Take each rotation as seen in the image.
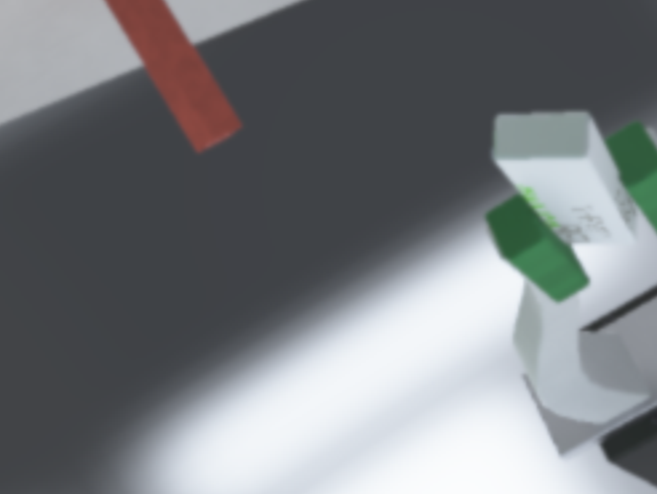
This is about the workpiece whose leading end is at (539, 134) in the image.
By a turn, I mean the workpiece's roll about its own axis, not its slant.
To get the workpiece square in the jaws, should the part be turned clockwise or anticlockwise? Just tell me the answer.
anticlockwise
